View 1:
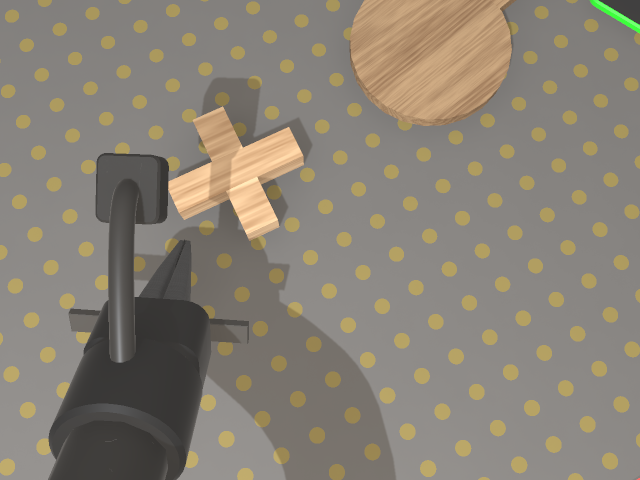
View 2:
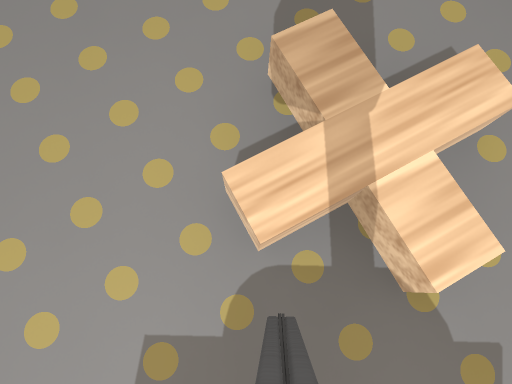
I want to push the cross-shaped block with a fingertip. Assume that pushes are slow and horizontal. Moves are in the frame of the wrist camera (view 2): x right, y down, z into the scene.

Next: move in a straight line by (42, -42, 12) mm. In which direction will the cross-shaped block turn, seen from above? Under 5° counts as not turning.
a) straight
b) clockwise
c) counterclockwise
c

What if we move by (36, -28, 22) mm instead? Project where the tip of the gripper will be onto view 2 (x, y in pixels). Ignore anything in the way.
(371, 231)

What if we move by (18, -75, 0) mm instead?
(339, 83)
